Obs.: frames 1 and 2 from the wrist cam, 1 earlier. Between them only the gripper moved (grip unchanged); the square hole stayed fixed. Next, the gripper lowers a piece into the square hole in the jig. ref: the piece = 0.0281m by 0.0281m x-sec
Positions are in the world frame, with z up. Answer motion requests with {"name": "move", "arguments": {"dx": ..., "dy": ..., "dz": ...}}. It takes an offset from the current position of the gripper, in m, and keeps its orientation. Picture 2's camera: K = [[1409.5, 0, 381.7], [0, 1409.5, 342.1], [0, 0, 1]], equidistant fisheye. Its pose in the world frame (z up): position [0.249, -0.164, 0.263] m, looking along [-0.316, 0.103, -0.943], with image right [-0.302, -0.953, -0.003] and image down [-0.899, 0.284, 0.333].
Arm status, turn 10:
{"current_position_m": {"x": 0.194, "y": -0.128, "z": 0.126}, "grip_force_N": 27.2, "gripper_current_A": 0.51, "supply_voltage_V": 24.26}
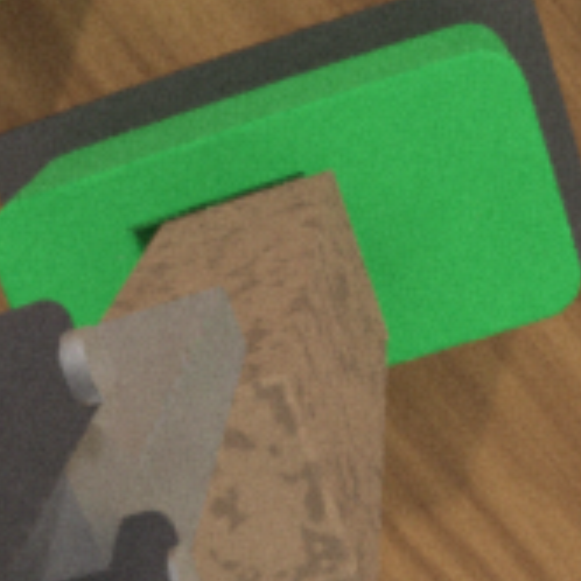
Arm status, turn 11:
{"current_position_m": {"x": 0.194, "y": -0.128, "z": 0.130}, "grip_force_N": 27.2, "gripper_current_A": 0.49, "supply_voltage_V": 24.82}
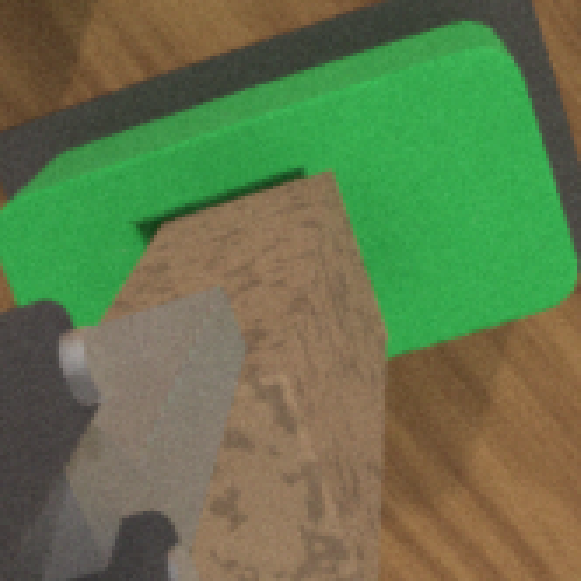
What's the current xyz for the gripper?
{"x": 0.194, "y": -0.128, "z": 0.130}
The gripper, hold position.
{"name": "move", "arguments": {"dx": 0.000, "dy": 0.000, "dz": 0.000}}
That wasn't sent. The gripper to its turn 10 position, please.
{"name": "move", "arguments": {"dx": 0.000, "dy": 0.000, "dz": -0.004}}
